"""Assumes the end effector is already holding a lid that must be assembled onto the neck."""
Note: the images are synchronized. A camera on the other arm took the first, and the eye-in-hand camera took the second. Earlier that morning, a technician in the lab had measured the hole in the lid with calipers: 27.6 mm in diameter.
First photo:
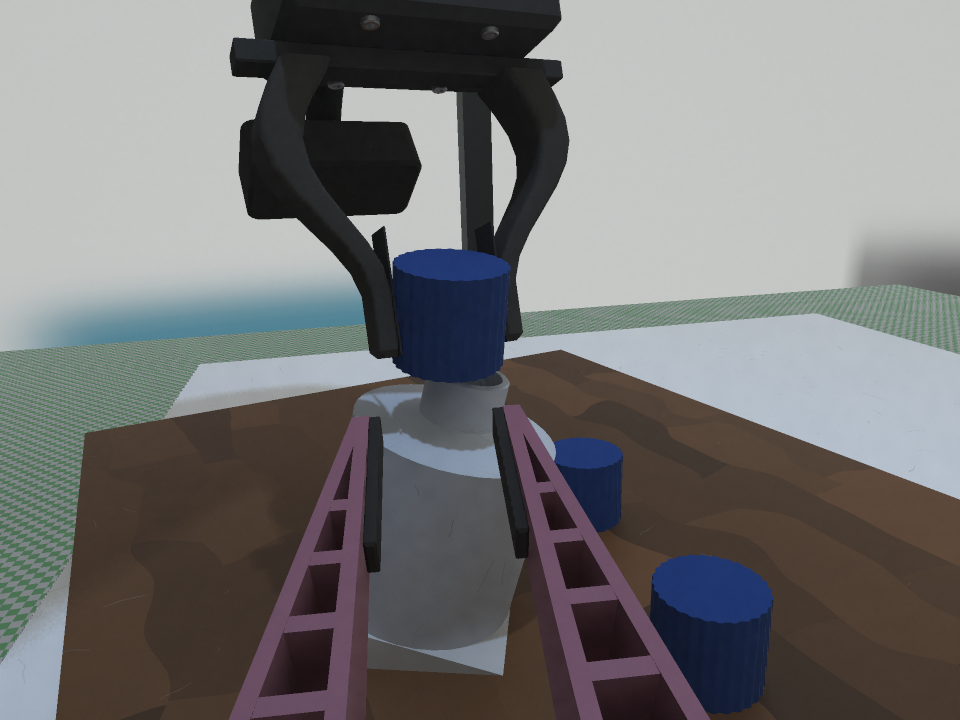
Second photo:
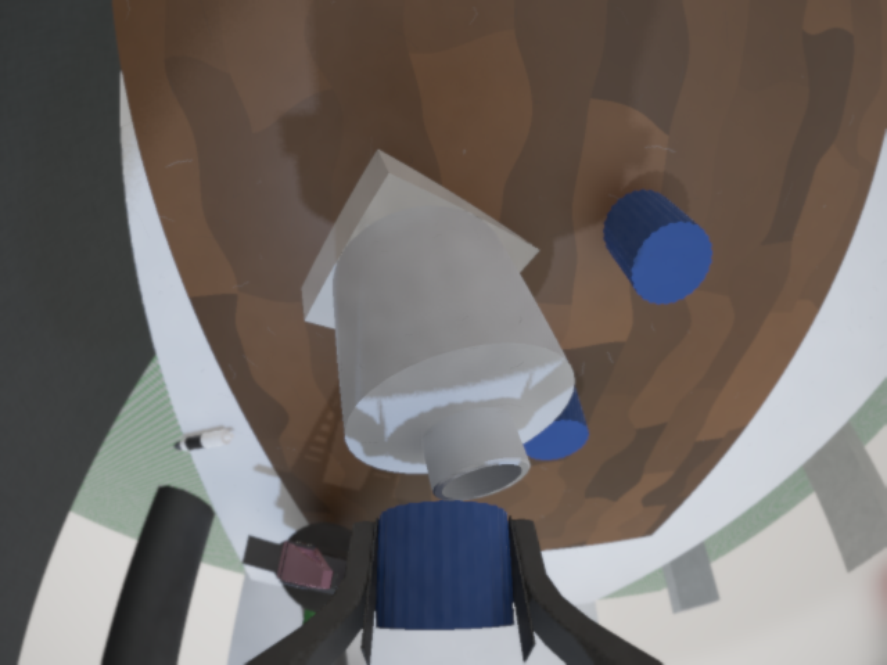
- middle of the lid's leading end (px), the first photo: (447, 358)
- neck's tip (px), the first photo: (469, 372)
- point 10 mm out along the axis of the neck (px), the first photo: (477, 342)
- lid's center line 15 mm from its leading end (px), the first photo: (449, 310)
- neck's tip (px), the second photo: (482, 482)
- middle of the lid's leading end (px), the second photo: (443, 518)
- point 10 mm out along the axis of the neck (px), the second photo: (493, 518)
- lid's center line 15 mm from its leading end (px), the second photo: (444, 575)
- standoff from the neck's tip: 5.8 mm
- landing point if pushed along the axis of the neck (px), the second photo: (438, 498)
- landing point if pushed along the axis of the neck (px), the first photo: (443, 377)
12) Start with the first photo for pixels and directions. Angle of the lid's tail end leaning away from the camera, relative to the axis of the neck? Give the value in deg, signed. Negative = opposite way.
-7
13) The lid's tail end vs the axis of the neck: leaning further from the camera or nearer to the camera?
nearer
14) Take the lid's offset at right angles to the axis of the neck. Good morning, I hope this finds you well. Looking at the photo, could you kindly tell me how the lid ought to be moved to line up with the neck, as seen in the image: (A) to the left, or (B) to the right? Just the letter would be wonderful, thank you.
B
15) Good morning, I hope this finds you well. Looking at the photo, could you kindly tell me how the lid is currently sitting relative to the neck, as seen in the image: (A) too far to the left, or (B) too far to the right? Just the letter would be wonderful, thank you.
A
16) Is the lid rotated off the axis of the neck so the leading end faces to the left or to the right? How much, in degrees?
10° right
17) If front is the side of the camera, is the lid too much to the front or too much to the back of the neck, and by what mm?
Too much to the front, 10.1 mm.
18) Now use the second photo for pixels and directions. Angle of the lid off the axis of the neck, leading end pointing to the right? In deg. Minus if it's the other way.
+12
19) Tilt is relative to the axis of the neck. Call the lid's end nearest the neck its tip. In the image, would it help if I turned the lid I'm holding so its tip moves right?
No
